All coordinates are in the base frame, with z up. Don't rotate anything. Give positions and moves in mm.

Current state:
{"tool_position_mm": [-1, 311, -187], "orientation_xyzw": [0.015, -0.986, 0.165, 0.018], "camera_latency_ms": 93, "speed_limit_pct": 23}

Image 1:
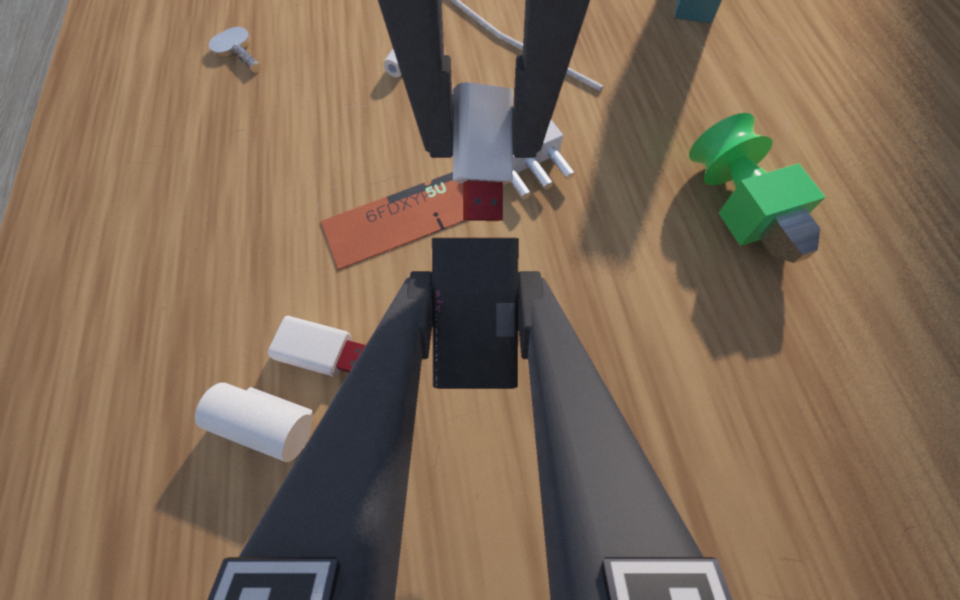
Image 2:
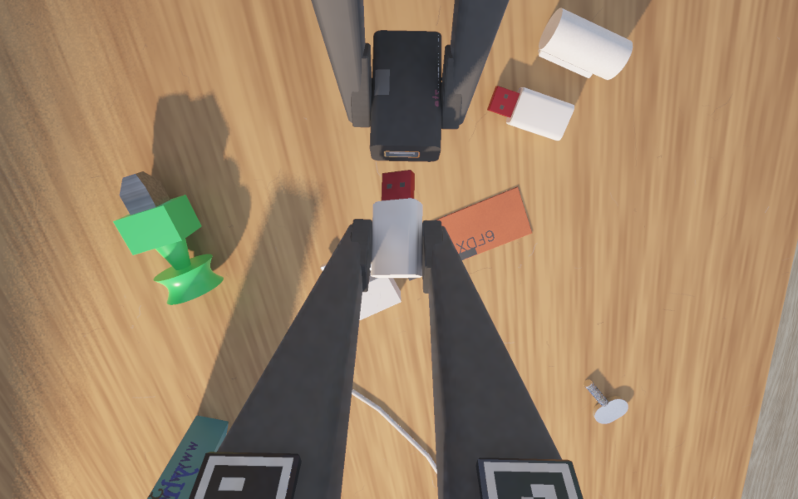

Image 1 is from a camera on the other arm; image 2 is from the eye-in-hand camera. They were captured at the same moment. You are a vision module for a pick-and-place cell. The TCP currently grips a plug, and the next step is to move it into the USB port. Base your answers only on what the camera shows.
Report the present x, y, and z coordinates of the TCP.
[-1, 311, -187]
